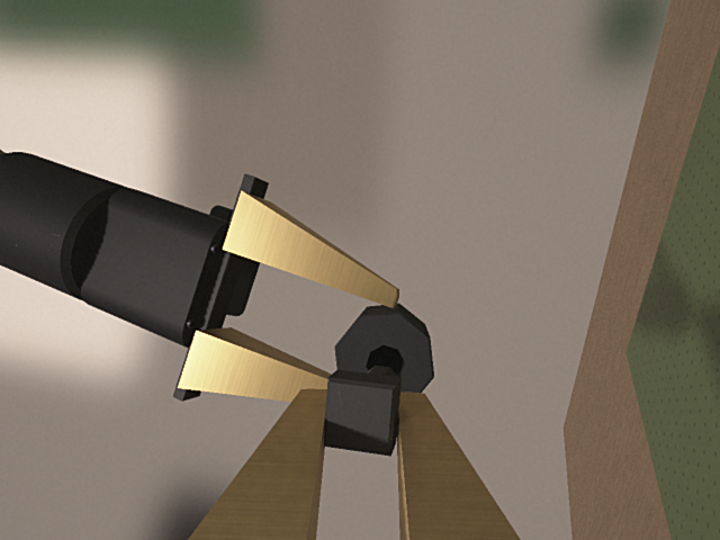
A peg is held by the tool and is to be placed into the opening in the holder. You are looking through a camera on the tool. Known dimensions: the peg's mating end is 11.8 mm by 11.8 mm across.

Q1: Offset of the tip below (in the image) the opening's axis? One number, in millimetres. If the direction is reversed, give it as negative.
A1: 1.6

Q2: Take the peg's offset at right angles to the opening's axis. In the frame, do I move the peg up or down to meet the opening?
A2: up

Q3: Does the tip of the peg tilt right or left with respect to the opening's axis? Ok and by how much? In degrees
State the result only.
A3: right, 6°

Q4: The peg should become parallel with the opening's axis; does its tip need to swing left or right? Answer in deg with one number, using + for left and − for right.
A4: 6

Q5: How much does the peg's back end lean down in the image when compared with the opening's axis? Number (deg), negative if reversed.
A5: 0
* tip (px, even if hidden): [381, 384]
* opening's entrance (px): [385, 364]
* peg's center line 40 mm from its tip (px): [359, 416]
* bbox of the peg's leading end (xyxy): [365, 367, 397, 400]
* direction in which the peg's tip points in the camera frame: [0.18, -0.01, 0.98]
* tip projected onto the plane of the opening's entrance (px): [384, 369]
